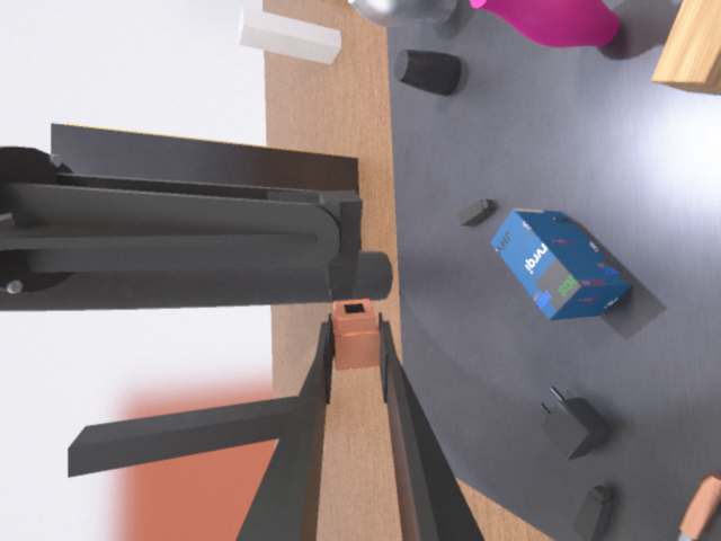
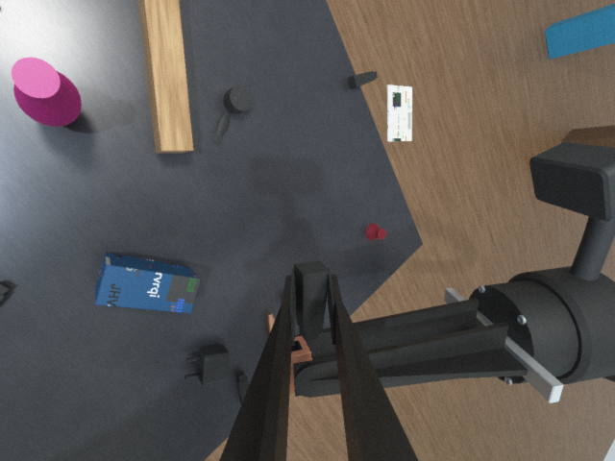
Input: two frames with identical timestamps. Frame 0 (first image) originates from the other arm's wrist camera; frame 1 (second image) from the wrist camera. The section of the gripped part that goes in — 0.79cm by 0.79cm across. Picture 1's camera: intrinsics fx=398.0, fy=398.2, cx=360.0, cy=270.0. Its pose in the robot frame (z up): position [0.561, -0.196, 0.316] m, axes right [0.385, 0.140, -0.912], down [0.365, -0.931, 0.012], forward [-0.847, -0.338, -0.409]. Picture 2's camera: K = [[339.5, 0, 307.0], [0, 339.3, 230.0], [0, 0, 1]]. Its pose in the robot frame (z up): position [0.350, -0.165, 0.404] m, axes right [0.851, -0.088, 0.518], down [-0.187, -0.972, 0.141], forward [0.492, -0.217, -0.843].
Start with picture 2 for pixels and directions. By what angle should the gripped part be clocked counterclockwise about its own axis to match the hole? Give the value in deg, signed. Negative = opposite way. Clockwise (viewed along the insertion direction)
-4

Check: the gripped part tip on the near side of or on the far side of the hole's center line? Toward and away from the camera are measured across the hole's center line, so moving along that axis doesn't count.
Near side

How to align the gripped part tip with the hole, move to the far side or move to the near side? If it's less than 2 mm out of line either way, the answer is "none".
Far side

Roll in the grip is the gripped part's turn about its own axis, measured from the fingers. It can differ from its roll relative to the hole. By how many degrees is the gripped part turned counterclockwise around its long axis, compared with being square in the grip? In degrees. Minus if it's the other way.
22

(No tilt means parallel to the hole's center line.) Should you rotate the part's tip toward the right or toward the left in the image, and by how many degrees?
Toward the right, 3°

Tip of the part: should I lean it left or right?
Right.

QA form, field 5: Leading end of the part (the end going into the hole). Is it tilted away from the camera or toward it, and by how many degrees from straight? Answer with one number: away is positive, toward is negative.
-2°
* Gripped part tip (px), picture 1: x=339, y=294
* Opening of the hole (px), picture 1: x=354, y=308
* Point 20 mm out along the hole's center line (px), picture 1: x=353, y=264
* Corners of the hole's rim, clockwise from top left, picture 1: x=343, y=304, x=362, y=303, x=365, y=312, x=345, y=314
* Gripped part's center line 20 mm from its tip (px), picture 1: x=340, y=247
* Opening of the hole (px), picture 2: x=293, y=346
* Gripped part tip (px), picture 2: x=308, y=335
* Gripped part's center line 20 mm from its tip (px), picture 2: x=310, y=302
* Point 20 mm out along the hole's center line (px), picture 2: x=292, y=315
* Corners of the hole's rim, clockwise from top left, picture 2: x=284, y=343, x=298, y=340, x=302, y=349, x=288, y=352
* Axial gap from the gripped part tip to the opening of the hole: 10.4 mm
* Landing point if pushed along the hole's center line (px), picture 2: x=309, y=351
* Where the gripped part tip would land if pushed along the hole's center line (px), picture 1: x=340, y=317

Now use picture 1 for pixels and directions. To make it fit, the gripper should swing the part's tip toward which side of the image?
Right

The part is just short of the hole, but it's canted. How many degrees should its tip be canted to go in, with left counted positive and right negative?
-2°
